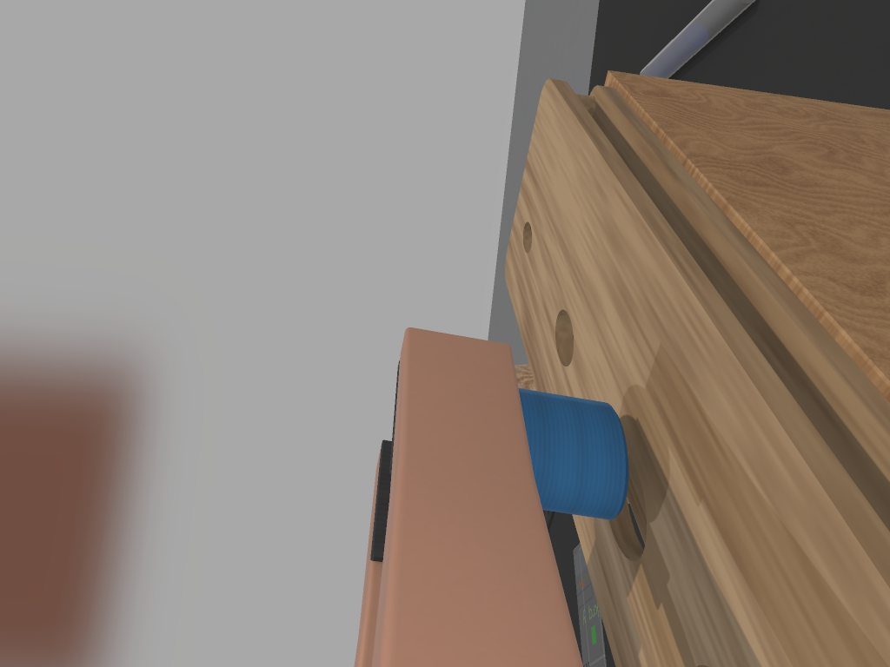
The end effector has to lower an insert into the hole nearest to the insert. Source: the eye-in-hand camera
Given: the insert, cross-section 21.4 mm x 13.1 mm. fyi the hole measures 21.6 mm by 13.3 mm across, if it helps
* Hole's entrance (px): (623, 499)
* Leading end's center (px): (610, 459)
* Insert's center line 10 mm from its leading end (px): (544, 448)
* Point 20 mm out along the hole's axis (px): (493, 490)

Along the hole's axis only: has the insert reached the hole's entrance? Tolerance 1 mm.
No
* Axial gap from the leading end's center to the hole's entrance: 0.004 m
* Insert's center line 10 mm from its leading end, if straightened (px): (544, 454)
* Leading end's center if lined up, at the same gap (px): (598, 497)
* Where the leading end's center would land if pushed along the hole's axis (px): (636, 461)

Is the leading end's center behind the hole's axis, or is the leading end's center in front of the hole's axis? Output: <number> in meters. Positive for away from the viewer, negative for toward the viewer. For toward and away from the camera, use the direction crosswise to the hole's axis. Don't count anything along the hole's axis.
-0.005

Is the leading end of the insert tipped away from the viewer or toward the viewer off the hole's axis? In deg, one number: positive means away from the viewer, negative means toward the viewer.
-1.4

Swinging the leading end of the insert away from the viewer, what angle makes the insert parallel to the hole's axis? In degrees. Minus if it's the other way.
1.4
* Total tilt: 4.9 degrees
